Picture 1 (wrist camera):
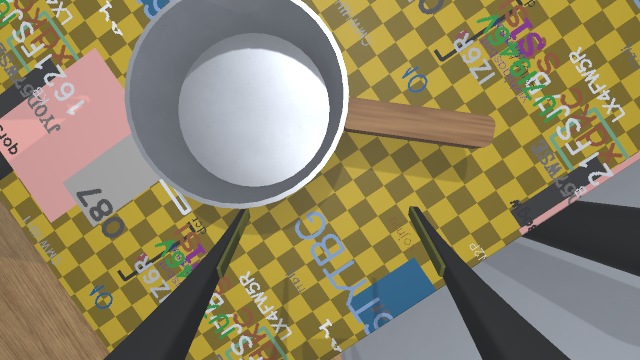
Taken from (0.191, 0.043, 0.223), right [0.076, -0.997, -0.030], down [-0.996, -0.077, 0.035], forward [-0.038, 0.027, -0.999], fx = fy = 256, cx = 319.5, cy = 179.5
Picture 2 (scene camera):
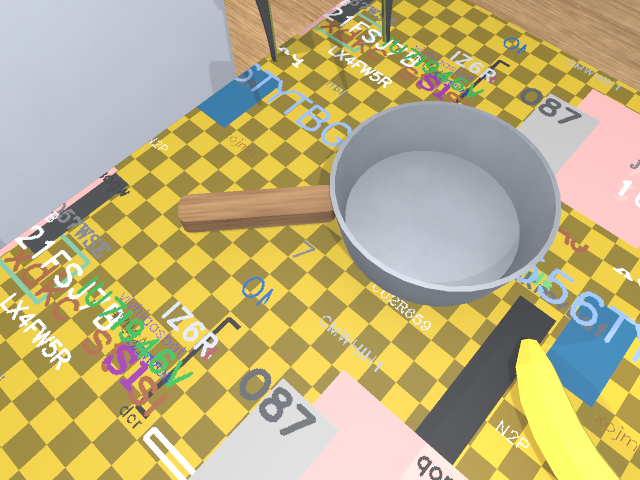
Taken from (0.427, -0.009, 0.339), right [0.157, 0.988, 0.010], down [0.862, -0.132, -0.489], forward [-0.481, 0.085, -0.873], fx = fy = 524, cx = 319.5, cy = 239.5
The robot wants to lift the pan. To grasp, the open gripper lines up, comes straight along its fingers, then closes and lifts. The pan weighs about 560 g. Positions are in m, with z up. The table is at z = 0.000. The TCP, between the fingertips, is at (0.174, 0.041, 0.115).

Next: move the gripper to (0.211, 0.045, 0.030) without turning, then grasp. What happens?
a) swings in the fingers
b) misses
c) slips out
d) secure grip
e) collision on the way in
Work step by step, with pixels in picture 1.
Open fingertips: (282, 144) and (371, 142)
Their height above the table: 0.030 m
Way in: clear.
The fingers overlap it by 0.020 m from their tips.
Width at the pads: 0.007 m
Once gripped, the pads press on it about 20° from head-on.
Weight: about 560 g
Center of mass: (256, 108)
That's more twist than the pads can resist.
Answer: a

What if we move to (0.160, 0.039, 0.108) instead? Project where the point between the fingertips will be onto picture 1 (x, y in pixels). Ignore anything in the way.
(330, 239)

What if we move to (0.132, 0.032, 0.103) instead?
(340, 297)

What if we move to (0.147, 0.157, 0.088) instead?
(111, 236)

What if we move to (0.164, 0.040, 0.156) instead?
(328, 274)
